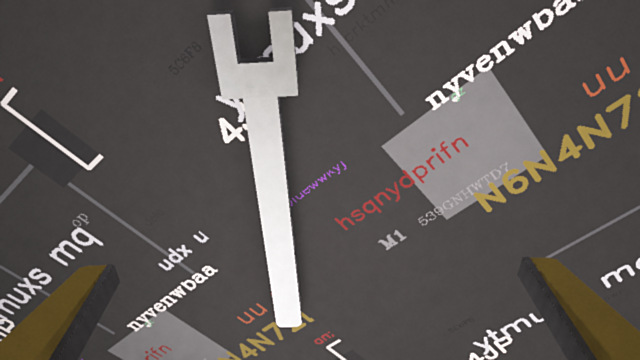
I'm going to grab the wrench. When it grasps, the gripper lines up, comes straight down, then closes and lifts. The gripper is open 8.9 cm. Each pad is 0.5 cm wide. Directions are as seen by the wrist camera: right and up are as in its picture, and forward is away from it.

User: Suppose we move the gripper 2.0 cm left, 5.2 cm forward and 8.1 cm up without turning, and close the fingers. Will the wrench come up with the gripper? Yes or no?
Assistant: No

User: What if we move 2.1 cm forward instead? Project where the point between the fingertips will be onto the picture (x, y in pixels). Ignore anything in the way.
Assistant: [319, 252]

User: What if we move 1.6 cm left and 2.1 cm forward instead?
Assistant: [261, 251]

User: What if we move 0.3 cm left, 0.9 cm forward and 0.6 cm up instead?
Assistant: [307, 235]
